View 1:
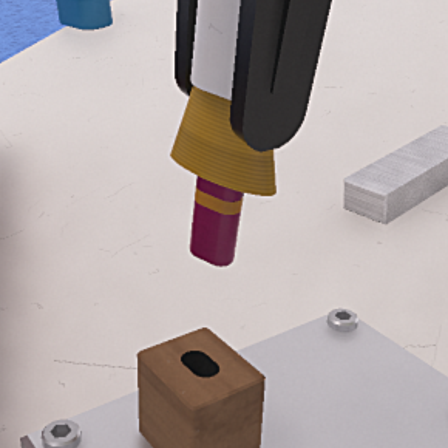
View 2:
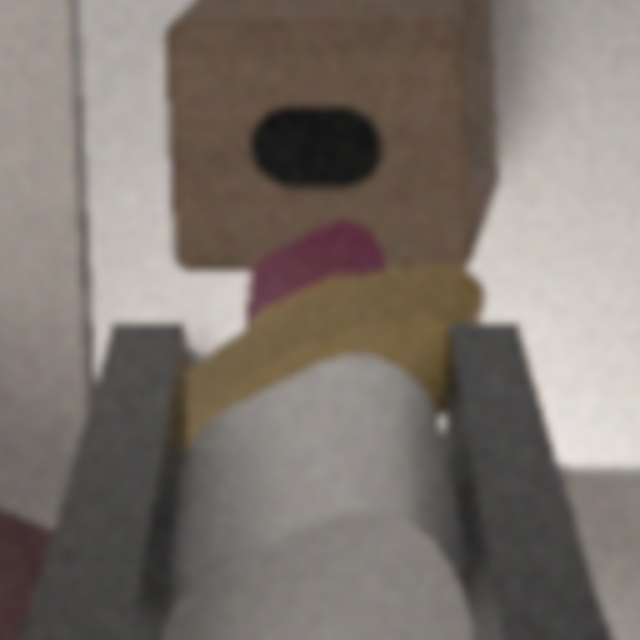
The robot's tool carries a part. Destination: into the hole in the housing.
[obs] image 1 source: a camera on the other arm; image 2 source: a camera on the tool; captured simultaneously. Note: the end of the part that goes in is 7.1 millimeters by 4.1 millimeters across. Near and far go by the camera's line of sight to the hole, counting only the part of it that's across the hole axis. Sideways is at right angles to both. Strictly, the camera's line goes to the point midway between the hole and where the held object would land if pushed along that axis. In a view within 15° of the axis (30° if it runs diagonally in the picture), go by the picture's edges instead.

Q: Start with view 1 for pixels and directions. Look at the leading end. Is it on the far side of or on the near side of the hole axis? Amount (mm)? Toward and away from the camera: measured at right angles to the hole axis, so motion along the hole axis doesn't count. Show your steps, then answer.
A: View 1: leading end at (211, 254), hole at (200, 363)
View 2: leading end at (315, 272), hole at (316, 146)
Let g be the gap along the axis, d the offset away from view 1's camera, and s the offset to the right in view 1
s ≈ 1.4 mm
In view 1 it looks 15.8 mm out along the axis: 0.8 g + 0.6 d = 15.8
In view 2 it looks 3.3 mm across the axis (right is positive): -1.0 d + 0.01 s = 3.3
Solving: g = 22.2 mm, d = -3.3 mm
=> 3.3 mm to the near side
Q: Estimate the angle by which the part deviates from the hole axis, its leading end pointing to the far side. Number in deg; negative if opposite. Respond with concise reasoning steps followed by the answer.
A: If it were straight, the part would be seen about 61° from end-on
It's seen about 54° from end-on
Its tail end leans 61 - 54 = 7° to the near side, so its leading end points to the far side
=> +7
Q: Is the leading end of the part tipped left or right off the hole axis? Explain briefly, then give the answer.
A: Leading end at (211, 254)
20 mm back along its center line: (226, 133)
If it were straight, that would be at (215, 125)
The difference has a component of 11.7 px right
At about 7.46 px/mm, that's 11.7 / 7.46 = 1.6 mm
Its tail end leans asin(1.6 / 20) = 5° that way, so its leading end points left
=> Left
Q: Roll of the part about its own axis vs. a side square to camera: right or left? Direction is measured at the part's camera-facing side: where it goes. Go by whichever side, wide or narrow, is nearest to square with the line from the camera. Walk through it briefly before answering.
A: Across its leading end, its midline runs from (191, 245) to (231, 264)
Square to the camera, that would run from (187, 251) to (235, 257)
So it's rolled about 28° left
=> Left
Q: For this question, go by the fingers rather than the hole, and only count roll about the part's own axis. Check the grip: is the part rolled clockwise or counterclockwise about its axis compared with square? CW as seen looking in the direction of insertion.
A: Counterclockwise
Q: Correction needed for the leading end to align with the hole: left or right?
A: Left
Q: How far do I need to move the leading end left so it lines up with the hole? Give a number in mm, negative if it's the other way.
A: +1.4
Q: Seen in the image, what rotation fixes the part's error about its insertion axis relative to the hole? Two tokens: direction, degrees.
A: clockwise 23
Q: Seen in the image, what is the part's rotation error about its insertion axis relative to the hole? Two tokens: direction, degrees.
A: anticlockwise 23
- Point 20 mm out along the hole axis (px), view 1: (202, 257)
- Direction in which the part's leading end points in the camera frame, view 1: [-0.11, 0.82, 0.56]
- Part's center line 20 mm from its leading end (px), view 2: (315, 414)
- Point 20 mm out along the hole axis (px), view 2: (255, 244)
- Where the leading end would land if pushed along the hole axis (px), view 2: (375, 159)
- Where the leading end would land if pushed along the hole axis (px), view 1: (208, 376)
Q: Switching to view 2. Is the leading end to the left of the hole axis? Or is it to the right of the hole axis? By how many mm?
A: 3.3 mm right
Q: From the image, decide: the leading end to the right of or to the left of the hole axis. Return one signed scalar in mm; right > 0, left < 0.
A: +3.3
